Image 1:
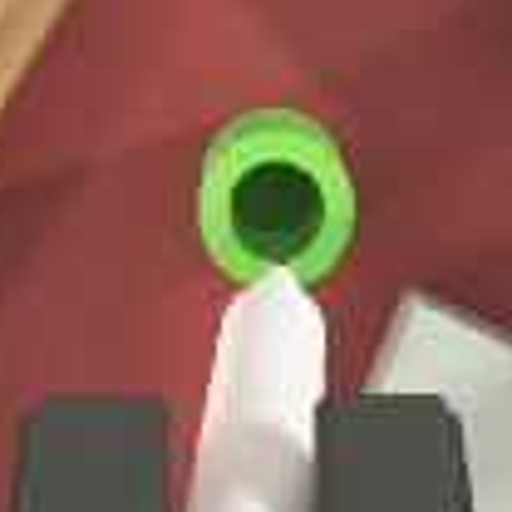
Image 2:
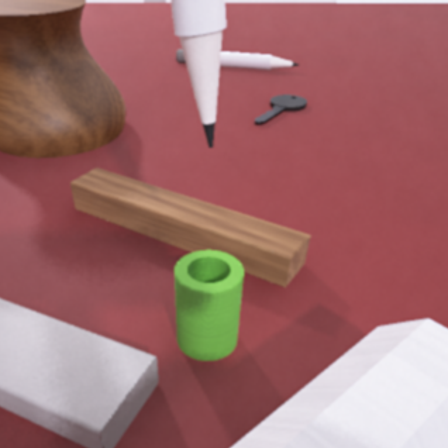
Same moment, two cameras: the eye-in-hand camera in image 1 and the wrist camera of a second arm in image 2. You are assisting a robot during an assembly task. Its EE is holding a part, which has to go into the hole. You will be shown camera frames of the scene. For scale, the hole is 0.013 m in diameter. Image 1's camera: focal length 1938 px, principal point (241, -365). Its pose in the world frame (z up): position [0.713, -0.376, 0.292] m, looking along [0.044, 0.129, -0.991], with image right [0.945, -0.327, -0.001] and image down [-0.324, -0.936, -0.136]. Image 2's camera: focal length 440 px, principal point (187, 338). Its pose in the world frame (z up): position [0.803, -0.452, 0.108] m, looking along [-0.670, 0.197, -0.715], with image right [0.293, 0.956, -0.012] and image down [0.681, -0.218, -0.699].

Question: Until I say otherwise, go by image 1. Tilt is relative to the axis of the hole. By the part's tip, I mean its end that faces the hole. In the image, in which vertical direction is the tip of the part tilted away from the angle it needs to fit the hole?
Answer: Up
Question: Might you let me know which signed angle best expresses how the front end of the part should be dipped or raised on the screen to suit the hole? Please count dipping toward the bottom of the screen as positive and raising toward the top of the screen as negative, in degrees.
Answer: +6.9°
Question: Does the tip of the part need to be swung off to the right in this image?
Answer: No.
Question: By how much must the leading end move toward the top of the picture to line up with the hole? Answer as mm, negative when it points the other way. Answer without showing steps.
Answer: 0.4
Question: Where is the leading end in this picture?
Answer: (281, 263)
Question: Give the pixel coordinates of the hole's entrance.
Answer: (276, 210)
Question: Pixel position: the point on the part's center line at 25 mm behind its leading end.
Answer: (272, 340)
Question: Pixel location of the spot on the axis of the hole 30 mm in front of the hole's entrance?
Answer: (280, 251)
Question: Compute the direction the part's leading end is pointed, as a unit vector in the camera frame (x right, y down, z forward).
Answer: [0.06, 0.02, 1.00]
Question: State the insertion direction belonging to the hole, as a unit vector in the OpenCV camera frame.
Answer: [0.00, 0.14, 0.99]
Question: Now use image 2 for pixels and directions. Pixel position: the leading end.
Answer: (210, 147)
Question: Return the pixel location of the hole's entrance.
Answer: (208, 269)
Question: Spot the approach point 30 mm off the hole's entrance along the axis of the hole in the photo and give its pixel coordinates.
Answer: (211, 170)
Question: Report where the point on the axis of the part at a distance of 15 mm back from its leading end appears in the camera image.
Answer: (204, 75)
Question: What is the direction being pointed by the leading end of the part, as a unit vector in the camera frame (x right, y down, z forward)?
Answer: [0.13, 0.74, 0.67]
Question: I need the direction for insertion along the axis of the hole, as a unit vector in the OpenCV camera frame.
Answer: [0.01, 0.70, 0.72]
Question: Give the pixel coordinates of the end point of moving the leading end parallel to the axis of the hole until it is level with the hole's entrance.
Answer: (207, 269)
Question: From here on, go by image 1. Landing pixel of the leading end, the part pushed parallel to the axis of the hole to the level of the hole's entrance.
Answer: (276, 213)
